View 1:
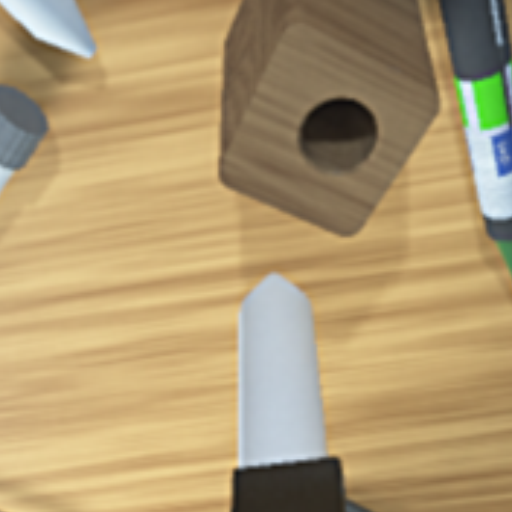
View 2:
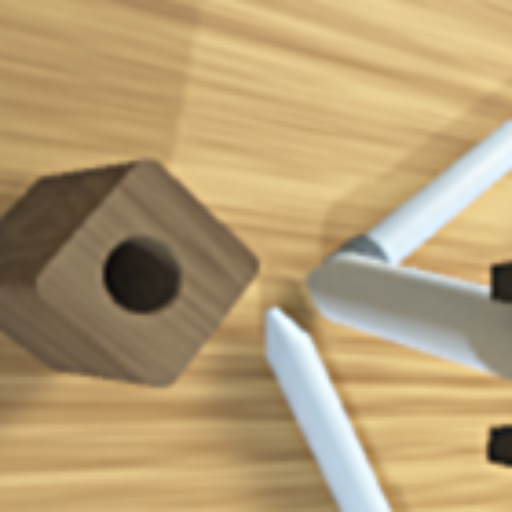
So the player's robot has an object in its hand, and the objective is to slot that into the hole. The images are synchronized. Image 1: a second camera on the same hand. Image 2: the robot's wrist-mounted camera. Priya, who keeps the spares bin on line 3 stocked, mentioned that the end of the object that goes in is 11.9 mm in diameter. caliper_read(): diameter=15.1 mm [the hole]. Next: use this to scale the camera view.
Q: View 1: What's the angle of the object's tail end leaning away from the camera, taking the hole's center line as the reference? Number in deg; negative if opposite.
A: -9
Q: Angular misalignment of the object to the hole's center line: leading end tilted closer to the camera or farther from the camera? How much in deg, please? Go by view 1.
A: 9° farther
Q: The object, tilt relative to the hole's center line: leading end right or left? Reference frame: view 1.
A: Left
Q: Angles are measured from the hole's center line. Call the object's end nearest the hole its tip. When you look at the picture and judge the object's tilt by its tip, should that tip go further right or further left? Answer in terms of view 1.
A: The tip should go further right.
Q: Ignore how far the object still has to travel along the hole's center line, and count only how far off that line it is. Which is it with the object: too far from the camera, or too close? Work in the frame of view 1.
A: Too far from the camera, 1.8 mm.
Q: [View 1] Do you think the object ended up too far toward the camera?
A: No
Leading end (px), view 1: (274, 281)
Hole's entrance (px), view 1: (339, 137)
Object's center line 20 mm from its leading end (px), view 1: (277, 348)
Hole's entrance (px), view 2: (143, 275)
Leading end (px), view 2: (312, 279)
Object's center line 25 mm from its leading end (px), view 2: (390, 301)
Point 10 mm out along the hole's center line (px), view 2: (166, 275)
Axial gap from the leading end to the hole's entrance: 3.87 cm
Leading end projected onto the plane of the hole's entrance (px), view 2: (207, 278)
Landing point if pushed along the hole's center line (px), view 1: (272, 152)
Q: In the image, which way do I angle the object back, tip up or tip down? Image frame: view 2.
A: Tip down
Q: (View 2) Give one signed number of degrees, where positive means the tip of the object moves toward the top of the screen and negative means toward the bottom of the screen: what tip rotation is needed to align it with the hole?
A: -8
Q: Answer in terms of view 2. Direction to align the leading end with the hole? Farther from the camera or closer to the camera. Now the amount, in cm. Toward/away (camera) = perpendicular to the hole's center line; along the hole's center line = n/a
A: 1.33 cm closer
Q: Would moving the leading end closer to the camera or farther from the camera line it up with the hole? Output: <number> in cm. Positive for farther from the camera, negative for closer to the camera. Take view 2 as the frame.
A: -1.33
